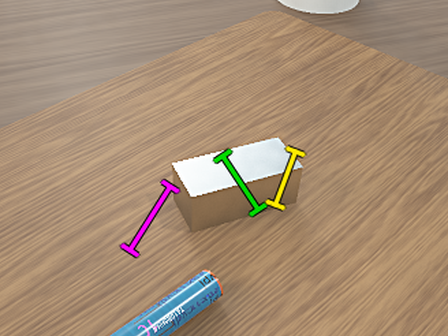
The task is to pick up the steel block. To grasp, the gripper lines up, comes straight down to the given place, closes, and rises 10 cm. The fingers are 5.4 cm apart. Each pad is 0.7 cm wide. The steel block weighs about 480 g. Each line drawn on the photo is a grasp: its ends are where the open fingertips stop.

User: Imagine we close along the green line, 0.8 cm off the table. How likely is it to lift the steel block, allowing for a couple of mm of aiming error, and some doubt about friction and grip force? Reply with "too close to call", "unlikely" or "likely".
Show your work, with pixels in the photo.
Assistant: Open fingertips: (222, 156) and (258, 209)
Way in: clear.
The fingers overlap it by 2.1 cm from their tips.
Width at the pads: 3.0 cm
Once gripped, the pads press on it head-on.
Weight: about 480 g
Center of mass: (236, 183), 0.6 cm horizontally from the middle of where it's gripped
The pads can hold that.
Answer: likely
